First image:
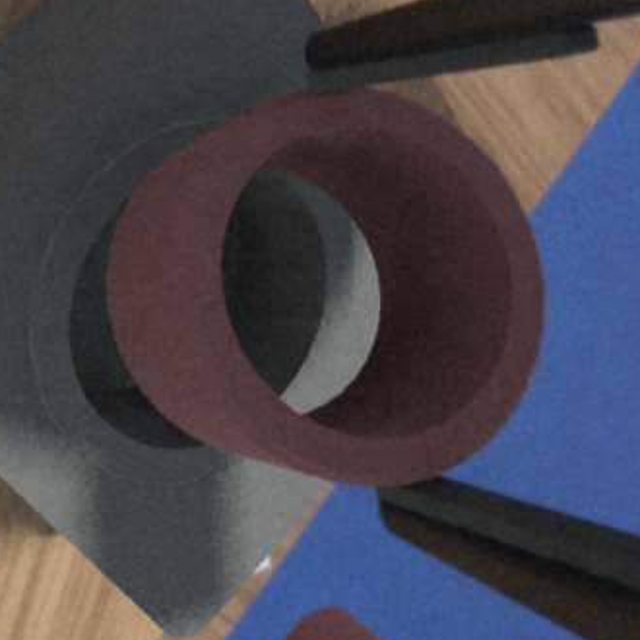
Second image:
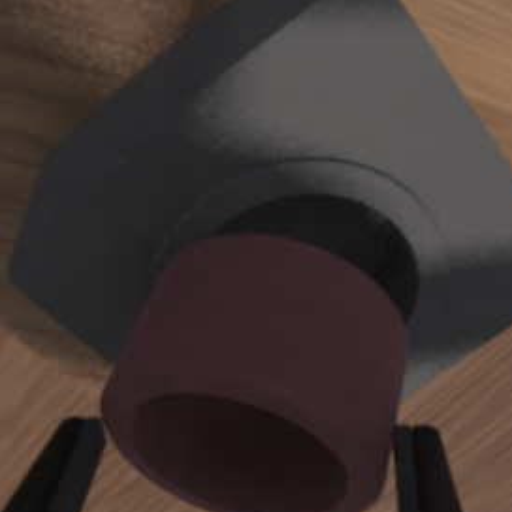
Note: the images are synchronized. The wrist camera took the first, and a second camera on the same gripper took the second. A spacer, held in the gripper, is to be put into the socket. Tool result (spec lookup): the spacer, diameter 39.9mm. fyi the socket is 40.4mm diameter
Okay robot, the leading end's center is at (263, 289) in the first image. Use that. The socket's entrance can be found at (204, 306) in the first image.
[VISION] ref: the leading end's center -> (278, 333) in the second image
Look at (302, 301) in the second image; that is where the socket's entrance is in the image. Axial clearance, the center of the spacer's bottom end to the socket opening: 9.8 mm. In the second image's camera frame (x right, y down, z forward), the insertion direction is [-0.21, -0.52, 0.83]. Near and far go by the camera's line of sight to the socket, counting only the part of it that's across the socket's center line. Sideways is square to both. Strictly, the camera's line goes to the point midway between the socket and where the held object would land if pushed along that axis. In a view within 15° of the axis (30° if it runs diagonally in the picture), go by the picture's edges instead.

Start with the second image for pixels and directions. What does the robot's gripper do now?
Tilt the spacer's back end 24.0° right and 6.3° toward the camera, pivoting on its leading end. Shift the spacer 4.9 mm right and 2.7 mm away from the camera. Then slide it straight in.
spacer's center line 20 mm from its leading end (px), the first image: (350, 279)
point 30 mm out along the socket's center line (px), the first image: (374, 400)
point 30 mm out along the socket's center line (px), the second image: (339, 432)
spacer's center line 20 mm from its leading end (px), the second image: (242, 441)
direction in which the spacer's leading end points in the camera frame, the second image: [0.19, -0.65, 0.74]
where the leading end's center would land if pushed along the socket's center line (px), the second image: (270, 295)
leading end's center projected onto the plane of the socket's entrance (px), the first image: (215, 266)
